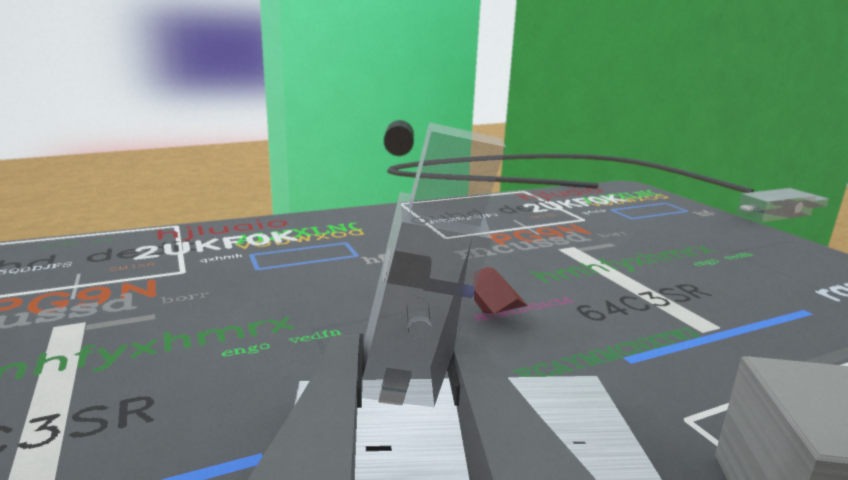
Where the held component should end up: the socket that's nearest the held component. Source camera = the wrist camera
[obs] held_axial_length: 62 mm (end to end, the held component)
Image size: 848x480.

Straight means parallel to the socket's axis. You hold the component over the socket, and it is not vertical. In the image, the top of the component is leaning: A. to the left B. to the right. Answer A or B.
B
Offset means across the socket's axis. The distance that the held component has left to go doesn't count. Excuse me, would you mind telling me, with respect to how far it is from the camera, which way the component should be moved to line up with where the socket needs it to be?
Nearer the camera
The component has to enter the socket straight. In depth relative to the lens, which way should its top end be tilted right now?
Away from the lens
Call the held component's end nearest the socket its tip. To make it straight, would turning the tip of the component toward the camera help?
Yes
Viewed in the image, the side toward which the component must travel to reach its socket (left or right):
Left
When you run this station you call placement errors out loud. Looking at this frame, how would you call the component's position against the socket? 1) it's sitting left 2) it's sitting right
2
